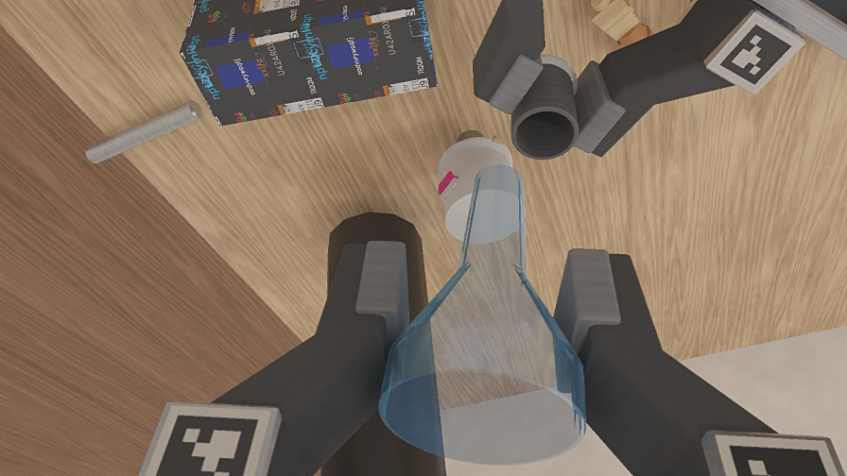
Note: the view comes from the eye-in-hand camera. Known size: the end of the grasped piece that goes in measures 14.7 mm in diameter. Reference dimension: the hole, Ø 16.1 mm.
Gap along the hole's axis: 29.5 mm
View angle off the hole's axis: 38°
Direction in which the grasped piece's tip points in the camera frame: [0.13, -0.74, 0.66]

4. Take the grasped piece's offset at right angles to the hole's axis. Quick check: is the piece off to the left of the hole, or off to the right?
It's off to the left.

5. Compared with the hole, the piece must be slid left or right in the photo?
Right

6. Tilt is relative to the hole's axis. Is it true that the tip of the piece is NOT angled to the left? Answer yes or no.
yes
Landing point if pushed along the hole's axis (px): [499, 110]
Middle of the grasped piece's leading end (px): [498, 182]

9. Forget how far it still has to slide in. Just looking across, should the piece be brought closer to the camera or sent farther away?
farther away

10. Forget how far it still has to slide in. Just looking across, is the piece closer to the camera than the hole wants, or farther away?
closer
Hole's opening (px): [544, 135]
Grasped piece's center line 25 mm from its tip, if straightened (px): [498, 261]
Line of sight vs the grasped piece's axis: 43°
